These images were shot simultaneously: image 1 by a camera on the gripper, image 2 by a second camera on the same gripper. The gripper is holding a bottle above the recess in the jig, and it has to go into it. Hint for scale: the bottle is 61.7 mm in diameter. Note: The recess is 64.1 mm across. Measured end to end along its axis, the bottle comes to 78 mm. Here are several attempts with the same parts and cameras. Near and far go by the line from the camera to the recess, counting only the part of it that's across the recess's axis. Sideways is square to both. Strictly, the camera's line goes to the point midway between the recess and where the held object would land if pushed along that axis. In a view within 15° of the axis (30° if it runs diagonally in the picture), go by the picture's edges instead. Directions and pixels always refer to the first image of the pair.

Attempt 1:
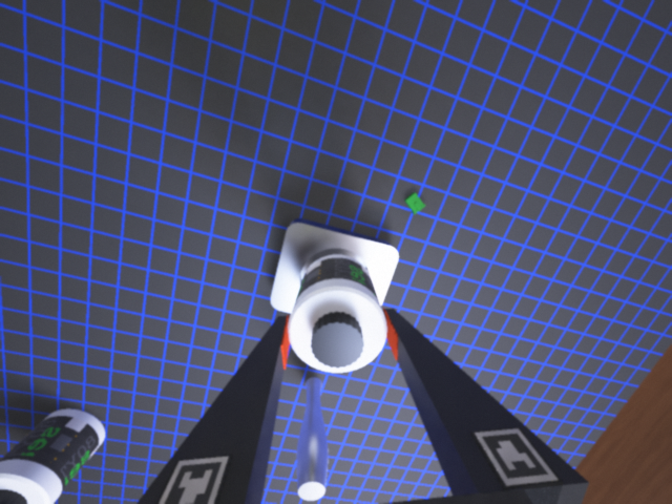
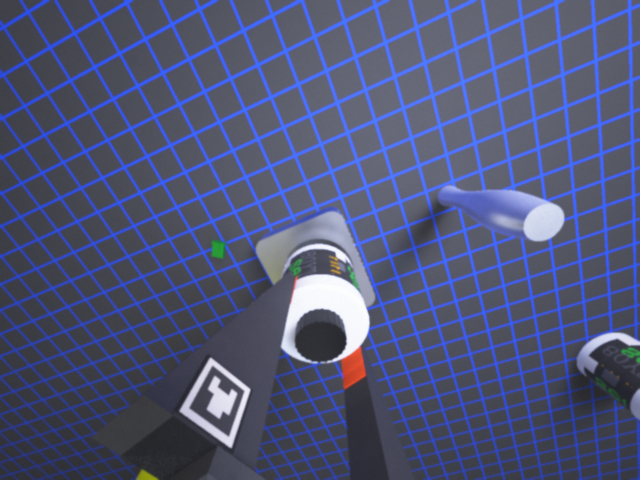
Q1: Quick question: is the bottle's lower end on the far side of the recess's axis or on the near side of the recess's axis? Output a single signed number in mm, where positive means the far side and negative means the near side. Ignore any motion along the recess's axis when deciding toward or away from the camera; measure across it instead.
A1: 0.7
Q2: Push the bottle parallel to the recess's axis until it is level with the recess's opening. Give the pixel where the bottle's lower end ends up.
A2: x=336, y=282

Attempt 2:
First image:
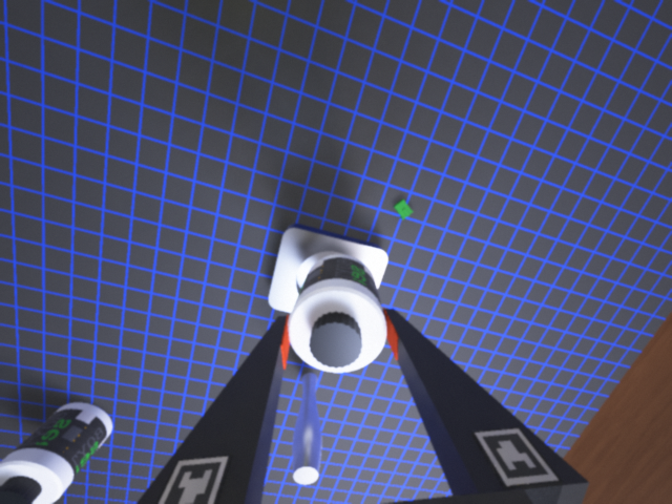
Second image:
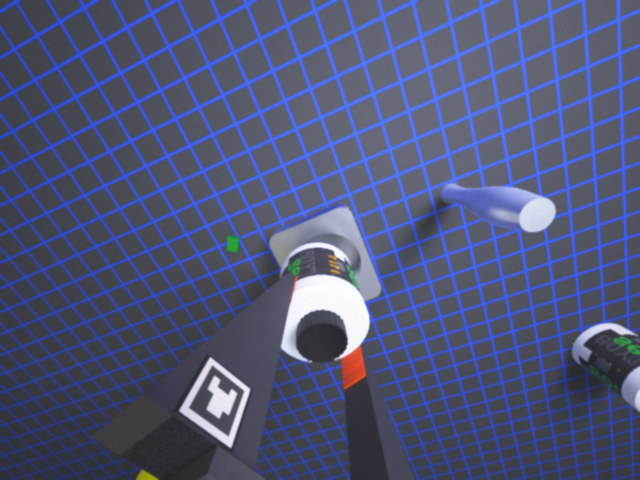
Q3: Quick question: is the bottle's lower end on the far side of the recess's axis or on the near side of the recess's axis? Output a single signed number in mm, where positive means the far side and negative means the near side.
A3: -5.9
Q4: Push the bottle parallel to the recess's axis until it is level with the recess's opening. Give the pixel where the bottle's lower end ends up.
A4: x=337, y=276

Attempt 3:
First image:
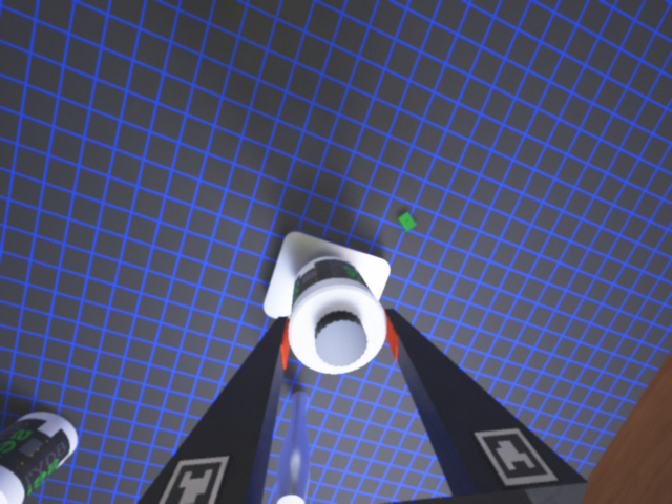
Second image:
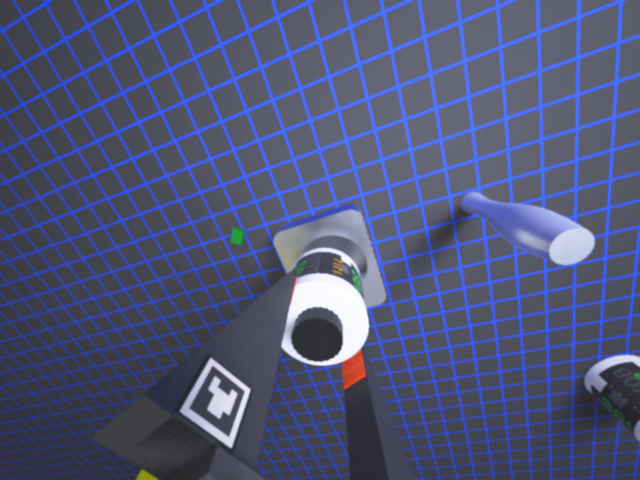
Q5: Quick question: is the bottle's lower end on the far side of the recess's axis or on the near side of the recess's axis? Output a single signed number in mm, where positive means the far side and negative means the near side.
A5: -7.5
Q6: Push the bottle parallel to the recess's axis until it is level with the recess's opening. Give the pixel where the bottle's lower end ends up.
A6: x=328, y=284

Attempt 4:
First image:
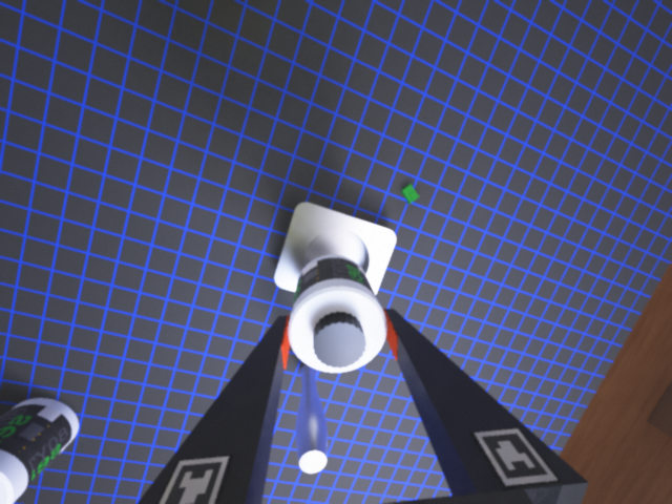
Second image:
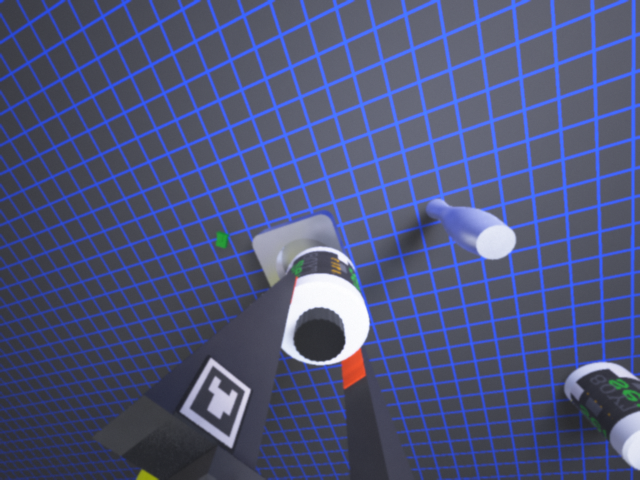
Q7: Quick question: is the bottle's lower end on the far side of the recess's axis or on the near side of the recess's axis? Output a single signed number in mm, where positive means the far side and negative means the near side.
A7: 11.3
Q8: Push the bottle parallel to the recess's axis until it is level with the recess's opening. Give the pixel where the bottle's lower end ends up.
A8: x=329, y=278
